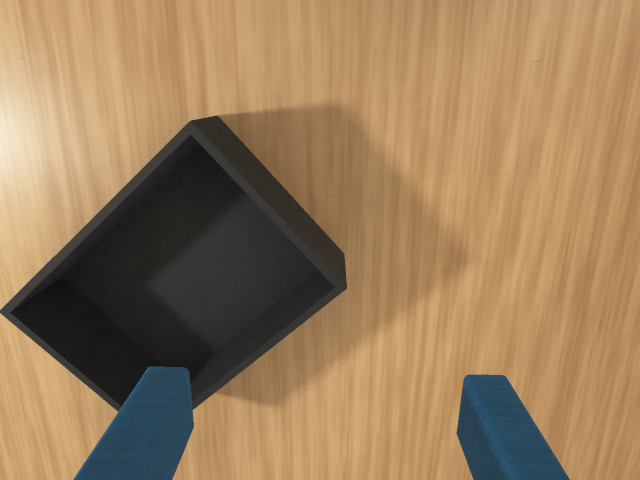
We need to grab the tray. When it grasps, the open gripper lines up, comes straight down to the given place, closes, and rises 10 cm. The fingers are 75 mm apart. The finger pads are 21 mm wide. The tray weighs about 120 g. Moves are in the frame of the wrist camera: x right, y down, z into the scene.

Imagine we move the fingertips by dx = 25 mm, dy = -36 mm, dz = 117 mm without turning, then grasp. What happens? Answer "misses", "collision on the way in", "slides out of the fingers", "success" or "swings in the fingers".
success

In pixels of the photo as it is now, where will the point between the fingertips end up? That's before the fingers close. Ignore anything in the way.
[369, 257]
